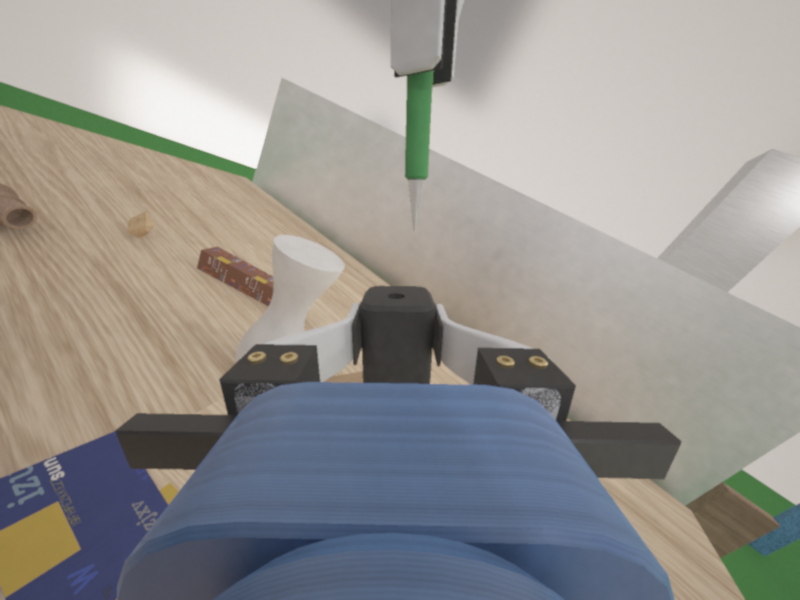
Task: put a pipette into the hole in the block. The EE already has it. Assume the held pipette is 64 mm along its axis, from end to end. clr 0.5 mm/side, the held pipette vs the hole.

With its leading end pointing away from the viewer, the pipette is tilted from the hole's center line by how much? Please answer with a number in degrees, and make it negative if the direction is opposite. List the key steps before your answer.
If it were straight, the pipette would be seen about 85° from end-on
It's seen about 84° from end-on
Its tail end leans 85 - 84 = 1° toward the viewer, so its leading end points away from the viewer
=> 1
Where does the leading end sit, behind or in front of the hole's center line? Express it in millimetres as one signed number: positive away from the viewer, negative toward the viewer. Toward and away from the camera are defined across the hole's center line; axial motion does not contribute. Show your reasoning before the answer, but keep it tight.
Leading end at [414, 230], hole at [395, 296]
Gap along the axis ≈ 27.4 mm
Pushed straight in, it lands at [412, 290]
Its miss has a component of 5.9 px away from the viewer
Scale that way ≈ 0.69 px/mm
Offset = 5.9 / 0.69 = 8.6 mm
=> 8.6
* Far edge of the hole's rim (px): [396, 293]
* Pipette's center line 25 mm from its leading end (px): [416, 166]
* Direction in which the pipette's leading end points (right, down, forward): [-0.01, 0.94, 0.35]
